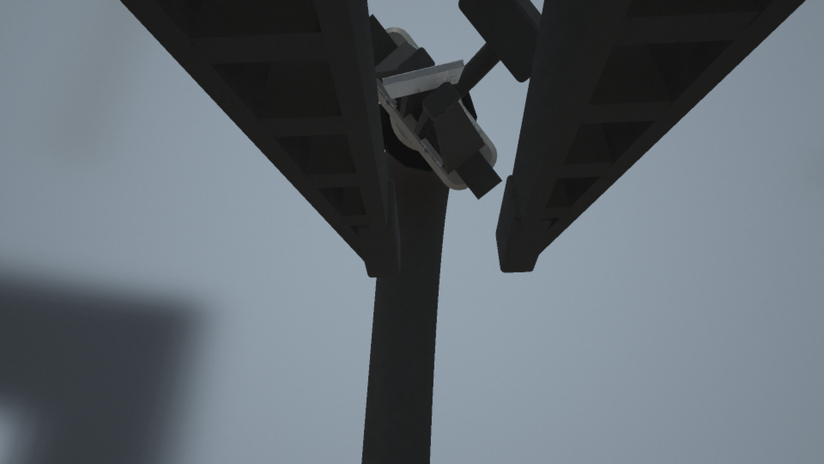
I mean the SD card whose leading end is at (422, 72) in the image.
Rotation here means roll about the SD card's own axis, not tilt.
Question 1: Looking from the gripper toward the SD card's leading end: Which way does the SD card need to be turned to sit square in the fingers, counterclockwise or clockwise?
clockwise
